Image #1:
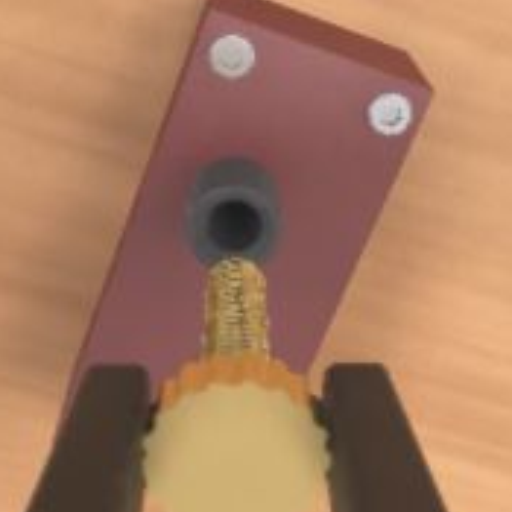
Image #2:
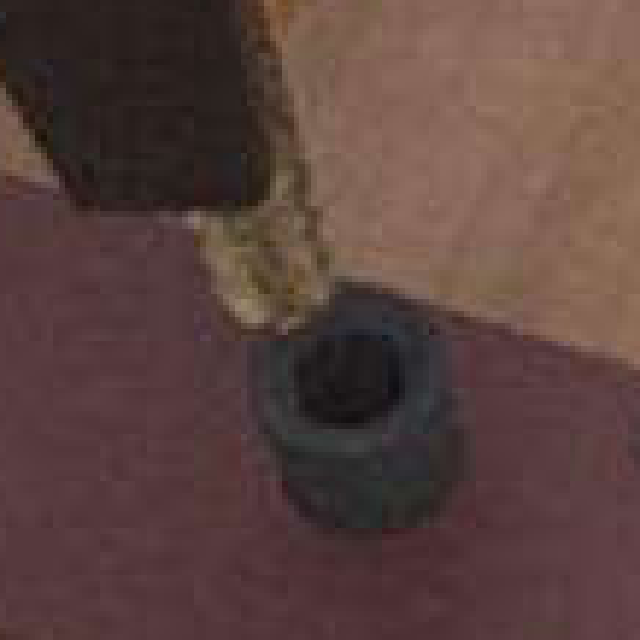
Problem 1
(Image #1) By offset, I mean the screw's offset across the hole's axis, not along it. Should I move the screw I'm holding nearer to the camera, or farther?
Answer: I should move it nearer.

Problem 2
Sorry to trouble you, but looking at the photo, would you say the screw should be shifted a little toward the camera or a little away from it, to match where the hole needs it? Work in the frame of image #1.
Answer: toward
